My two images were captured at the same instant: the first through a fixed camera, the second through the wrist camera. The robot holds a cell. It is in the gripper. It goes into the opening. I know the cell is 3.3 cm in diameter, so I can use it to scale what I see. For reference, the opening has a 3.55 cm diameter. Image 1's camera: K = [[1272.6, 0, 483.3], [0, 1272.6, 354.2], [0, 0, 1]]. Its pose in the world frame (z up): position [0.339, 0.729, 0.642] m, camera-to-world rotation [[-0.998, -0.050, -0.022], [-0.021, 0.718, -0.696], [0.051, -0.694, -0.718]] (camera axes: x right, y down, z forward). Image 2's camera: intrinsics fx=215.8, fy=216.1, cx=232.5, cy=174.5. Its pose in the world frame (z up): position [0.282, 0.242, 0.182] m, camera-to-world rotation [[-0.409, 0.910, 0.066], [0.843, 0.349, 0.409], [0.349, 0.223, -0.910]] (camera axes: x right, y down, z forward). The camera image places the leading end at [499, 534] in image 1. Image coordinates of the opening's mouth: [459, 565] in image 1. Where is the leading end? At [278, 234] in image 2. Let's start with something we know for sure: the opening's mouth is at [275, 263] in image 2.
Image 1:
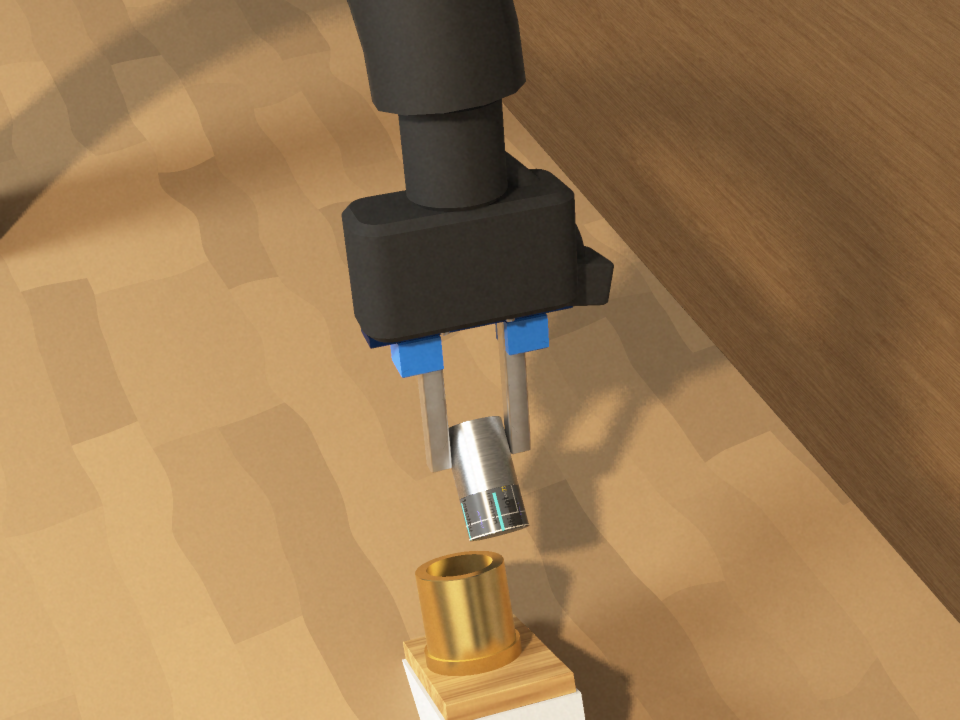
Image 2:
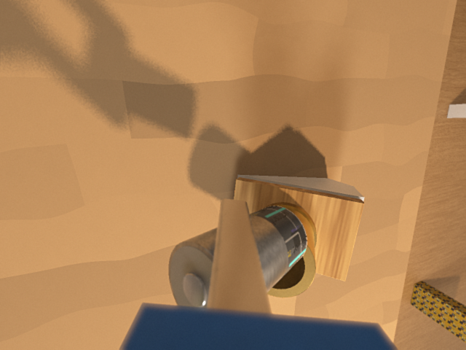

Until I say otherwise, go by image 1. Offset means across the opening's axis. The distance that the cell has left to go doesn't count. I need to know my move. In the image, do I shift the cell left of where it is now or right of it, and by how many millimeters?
Left of it, 23.9 mm
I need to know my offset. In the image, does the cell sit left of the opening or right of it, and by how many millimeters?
Right of it, 23.9 mm
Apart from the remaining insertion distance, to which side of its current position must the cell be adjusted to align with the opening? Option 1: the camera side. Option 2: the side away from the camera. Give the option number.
1
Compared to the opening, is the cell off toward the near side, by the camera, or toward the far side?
Toward the far side, 6.0 mm.
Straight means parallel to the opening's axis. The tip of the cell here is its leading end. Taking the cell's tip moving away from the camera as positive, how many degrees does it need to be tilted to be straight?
19°
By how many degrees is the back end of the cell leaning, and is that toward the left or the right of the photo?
5°, toward the left.
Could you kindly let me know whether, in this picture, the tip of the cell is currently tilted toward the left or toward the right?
The tip is tilted toward the right.
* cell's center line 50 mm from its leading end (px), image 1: [476, 443]
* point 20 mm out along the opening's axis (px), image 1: [453, 529]
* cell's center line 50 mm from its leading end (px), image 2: [217, 274]
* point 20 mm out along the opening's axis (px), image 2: [270, 282]
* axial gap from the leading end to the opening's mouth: 0.0114 m
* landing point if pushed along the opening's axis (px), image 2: [280, 226]
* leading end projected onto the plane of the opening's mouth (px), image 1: [503, 554]
